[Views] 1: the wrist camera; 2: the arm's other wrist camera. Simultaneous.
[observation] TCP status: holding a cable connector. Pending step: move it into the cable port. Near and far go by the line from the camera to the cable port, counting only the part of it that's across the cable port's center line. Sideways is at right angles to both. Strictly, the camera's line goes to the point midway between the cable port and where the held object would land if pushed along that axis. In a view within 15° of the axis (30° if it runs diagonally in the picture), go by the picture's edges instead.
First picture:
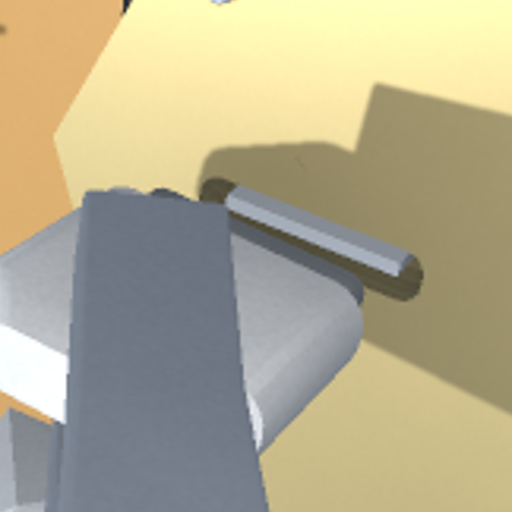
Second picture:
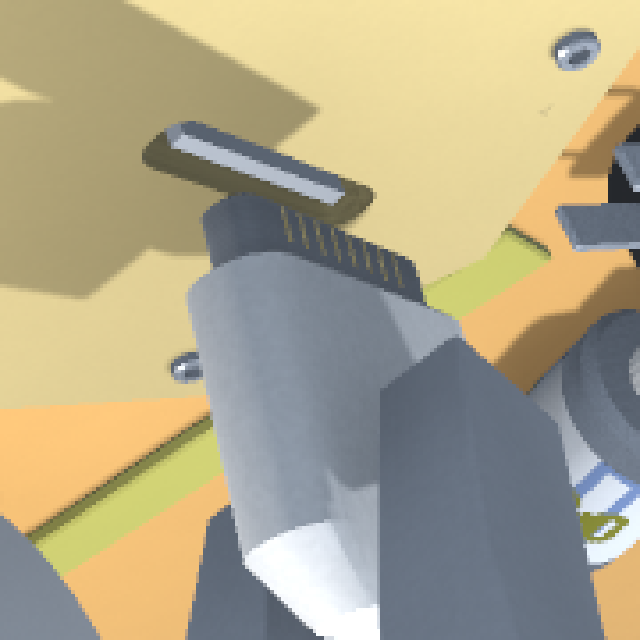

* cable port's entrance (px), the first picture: (307, 238)
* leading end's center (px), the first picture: (252, 252)
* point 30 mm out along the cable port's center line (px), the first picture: (175, 371)
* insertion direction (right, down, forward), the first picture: [0.51, -0.43, 0.75]
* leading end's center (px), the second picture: (313, 241)
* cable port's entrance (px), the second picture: (264, 178)
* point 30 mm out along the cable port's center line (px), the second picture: (370, 455)
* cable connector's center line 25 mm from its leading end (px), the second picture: (376, 489)
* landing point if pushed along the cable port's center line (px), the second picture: (292, 187)
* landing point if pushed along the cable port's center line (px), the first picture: (278, 226)
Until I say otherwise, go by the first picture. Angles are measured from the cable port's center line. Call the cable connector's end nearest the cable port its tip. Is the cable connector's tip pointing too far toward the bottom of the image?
Yes
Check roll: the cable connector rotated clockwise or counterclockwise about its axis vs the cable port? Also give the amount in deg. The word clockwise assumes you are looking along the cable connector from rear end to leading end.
clockwise, 3°
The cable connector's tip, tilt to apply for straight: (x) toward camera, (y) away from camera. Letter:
x
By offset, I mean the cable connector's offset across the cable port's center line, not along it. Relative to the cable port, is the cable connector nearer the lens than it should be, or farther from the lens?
Farther
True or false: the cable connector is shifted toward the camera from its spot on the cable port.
False
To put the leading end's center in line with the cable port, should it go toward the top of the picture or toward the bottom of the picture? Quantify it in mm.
down, 3.2 mm
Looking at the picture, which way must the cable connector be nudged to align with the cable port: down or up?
Down
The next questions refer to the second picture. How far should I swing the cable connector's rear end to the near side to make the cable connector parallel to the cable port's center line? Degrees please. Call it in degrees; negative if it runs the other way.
+3
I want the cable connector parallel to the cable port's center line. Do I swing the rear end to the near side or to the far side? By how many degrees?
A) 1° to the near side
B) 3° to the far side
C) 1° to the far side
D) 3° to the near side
D
